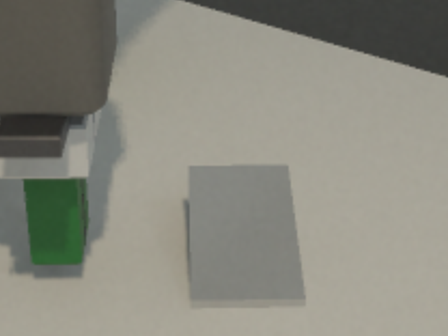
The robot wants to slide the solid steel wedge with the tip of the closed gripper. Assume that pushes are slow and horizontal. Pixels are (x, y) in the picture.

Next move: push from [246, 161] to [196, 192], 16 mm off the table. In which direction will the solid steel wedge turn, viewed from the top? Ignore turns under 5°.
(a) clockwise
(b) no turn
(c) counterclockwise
c
